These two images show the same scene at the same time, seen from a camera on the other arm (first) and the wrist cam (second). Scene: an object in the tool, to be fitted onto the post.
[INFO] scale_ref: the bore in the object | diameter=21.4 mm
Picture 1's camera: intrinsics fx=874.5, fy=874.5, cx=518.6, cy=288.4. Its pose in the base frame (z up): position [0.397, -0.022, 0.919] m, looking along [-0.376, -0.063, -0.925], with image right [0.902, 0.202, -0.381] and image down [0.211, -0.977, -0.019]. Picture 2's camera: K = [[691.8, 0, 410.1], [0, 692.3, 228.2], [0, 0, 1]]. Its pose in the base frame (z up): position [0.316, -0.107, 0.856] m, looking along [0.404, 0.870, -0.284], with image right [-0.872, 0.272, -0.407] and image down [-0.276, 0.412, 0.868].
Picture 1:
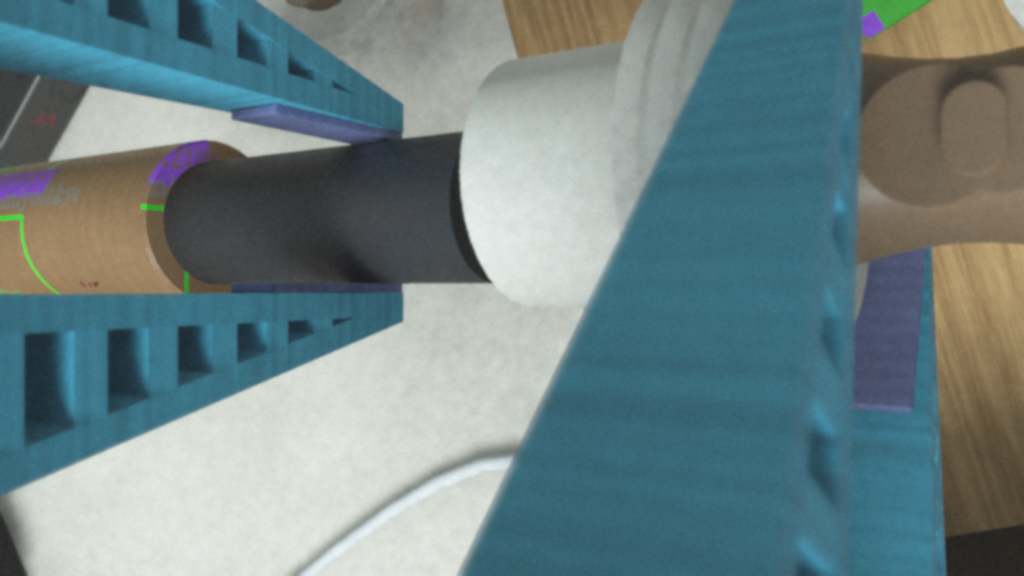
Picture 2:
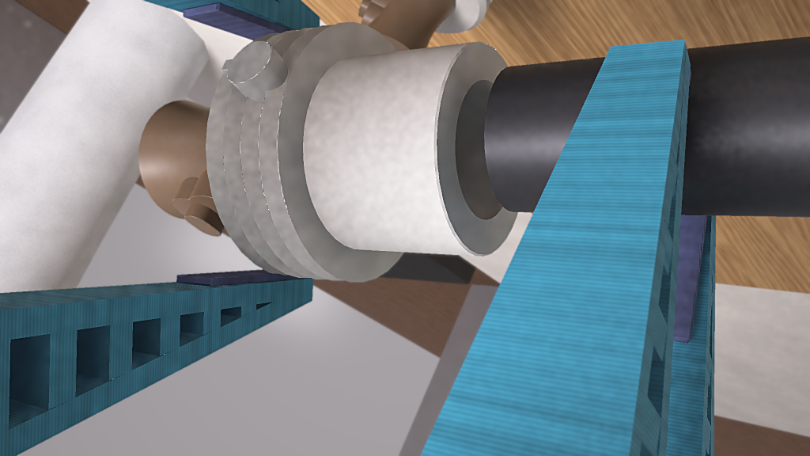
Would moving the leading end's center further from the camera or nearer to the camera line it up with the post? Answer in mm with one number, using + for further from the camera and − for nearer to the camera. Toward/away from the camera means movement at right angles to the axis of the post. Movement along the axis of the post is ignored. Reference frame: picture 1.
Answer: -0.5
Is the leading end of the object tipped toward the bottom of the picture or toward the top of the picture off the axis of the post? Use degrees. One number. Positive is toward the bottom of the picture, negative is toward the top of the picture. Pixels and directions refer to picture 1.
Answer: 0
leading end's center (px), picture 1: (531,184)
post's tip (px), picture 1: (495,206)
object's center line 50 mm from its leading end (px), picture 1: (944,152)
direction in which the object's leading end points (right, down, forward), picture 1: [-0.84, 0.00, 0.54]
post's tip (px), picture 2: (514,140)
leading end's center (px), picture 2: (487,150)
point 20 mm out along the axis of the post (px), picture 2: (399,144)
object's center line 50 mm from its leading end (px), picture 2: (248,158)
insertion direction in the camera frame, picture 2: [0.86, 0.03, -0.52]
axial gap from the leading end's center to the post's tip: 5.5 mm
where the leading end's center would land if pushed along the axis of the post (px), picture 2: (521,149)
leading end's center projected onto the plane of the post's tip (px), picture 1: (496,186)
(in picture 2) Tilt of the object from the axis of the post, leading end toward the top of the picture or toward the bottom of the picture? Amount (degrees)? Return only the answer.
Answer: 0°
